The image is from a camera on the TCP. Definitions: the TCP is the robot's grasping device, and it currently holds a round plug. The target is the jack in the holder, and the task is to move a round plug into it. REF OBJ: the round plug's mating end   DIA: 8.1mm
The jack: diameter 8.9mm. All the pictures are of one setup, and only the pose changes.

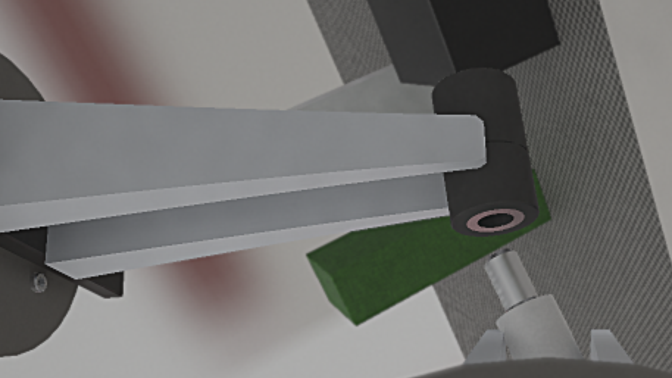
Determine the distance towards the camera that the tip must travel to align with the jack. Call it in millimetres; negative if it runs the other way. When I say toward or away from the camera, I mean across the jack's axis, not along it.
-5

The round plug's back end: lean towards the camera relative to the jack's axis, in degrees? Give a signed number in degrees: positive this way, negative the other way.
-3

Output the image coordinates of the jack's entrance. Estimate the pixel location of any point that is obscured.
(495,220)

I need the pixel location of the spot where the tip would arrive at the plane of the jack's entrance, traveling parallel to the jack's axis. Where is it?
(491,213)

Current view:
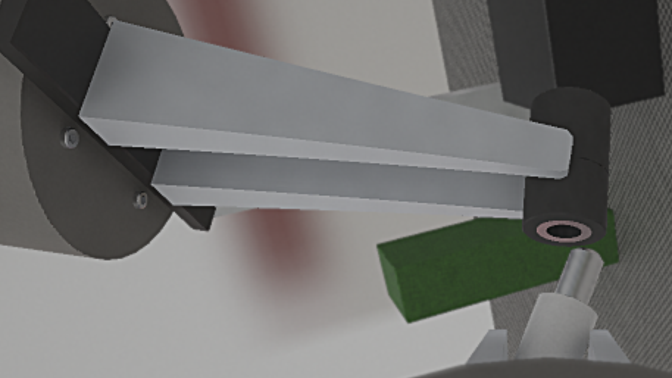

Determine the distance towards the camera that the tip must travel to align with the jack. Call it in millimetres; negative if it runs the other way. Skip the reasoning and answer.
-11

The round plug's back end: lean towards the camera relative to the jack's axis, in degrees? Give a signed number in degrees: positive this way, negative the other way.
+2

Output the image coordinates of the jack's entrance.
(564,231)

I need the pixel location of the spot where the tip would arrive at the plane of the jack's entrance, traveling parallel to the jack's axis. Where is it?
(590,214)

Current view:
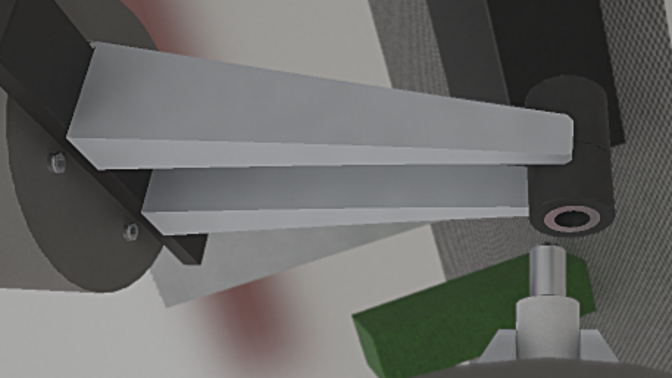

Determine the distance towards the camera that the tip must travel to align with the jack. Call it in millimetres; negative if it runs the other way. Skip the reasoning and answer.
-7

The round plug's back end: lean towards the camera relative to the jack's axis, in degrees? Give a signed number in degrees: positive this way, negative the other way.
-5

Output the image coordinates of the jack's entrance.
(572,219)

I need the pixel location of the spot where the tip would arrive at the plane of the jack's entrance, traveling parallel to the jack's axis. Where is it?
(546,206)

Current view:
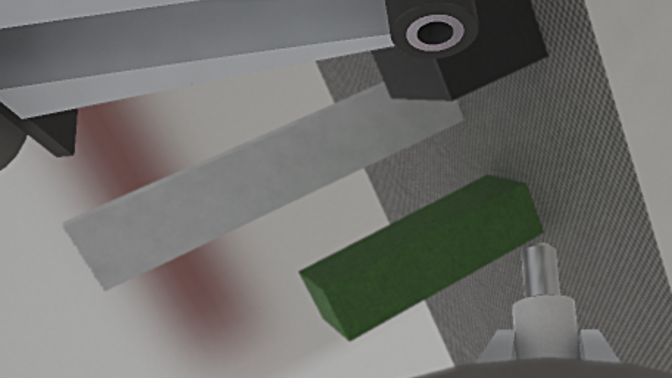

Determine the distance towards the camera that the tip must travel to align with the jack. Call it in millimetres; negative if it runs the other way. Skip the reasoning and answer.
+9

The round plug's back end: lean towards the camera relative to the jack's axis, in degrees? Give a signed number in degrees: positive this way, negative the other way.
+1

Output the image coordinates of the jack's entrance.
(435,33)

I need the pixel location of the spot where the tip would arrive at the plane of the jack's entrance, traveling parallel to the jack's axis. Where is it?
(497,46)

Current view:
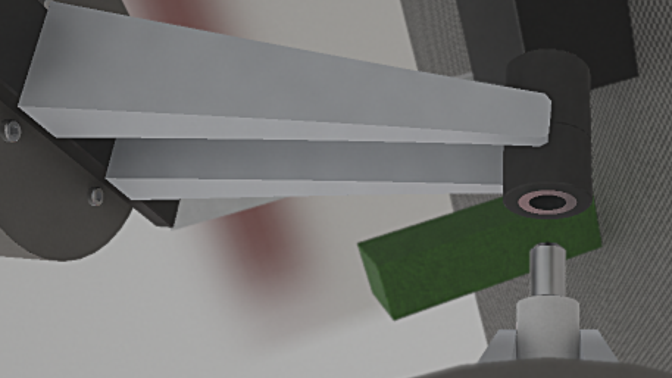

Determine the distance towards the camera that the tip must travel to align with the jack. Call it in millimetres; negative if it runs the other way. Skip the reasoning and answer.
0

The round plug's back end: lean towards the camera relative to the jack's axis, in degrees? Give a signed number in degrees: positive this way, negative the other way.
0

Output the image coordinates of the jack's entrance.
(547,202)

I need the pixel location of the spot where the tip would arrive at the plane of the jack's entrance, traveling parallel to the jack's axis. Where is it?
(547,202)

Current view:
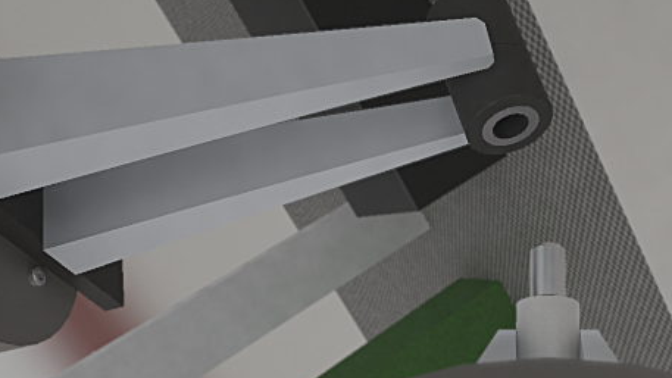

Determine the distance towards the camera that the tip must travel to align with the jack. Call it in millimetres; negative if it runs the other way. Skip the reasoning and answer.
+11

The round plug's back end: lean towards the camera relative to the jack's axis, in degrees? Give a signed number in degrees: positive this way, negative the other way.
-4

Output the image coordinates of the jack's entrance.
(510,126)

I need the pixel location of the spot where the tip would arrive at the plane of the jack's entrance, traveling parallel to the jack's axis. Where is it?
(511,155)

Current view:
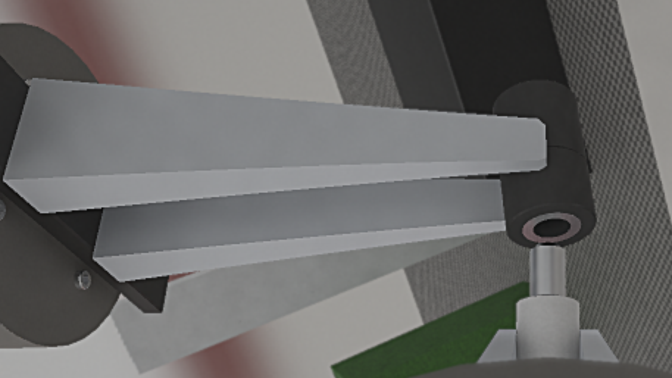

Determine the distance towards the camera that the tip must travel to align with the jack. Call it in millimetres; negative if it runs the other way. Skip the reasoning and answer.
+1

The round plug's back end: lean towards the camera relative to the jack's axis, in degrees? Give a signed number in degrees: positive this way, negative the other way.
-7

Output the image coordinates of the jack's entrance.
(551,228)

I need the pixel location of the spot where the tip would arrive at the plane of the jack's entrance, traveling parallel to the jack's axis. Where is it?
(545,232)

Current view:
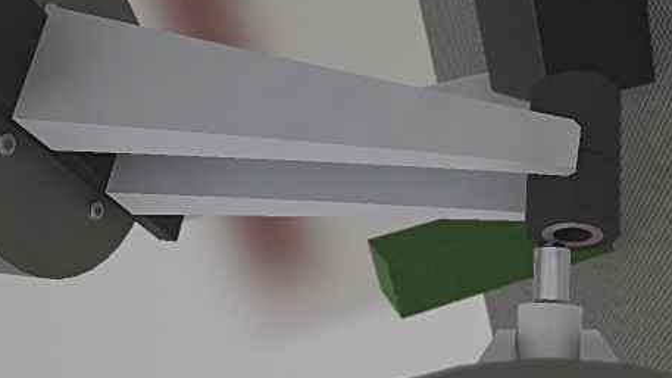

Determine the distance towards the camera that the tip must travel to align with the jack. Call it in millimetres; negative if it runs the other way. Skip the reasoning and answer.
+5

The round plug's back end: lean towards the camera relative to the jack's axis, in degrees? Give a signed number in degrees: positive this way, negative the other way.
-11

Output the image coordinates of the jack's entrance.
(572,234)

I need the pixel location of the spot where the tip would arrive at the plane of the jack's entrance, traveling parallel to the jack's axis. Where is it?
(553,241)
